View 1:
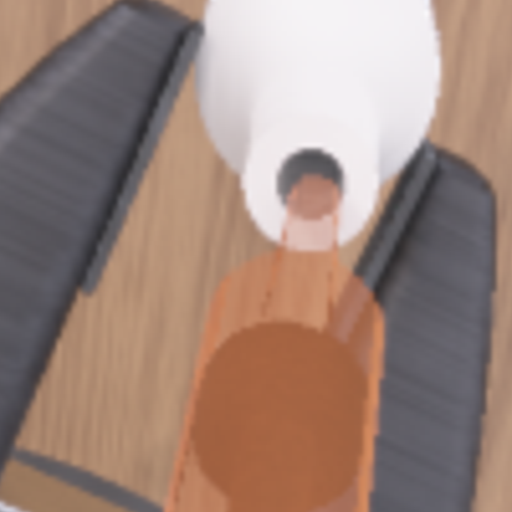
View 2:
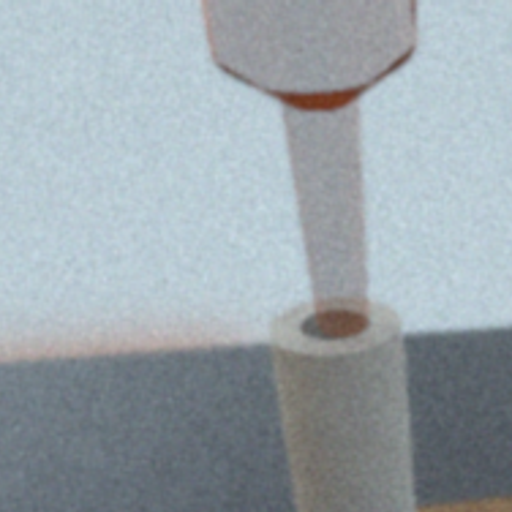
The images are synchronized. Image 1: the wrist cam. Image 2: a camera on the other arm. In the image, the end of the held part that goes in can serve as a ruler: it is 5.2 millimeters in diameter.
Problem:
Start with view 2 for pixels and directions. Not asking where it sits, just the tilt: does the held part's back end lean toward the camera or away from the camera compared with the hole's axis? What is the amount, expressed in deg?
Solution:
Toward, 12 degrees
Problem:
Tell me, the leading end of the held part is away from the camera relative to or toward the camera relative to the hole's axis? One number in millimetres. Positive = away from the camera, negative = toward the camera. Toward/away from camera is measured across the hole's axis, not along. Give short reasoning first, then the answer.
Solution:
View 2: tip at [343, 321], hole at [334, 324]
View 1: tip at [315, 200], hole at [310, 184]
Let g be the gap along the axis, d the offset away from view 2's camera, and s the offset to the right in view 2
s ≈ 0.7 mm
In view 2 it looks 0.1 mm out along the axis: 0.92 g + 0.4 d = 0.1
In view 1 it looks 1.2 mm out along the axis: 0.27 g - 0.93 d + 0.25 s = 1.2
Solving: g = 0.5 mm, d = -1.0 mm
Answer: -1.0
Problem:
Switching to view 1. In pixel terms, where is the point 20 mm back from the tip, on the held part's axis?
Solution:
[295, 330]
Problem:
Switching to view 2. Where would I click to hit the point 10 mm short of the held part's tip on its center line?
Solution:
[330, 200]
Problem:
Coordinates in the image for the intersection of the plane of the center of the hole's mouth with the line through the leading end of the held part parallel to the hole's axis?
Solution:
[344, 328]
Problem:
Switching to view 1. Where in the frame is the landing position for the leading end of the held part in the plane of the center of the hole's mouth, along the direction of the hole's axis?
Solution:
[315, 198]
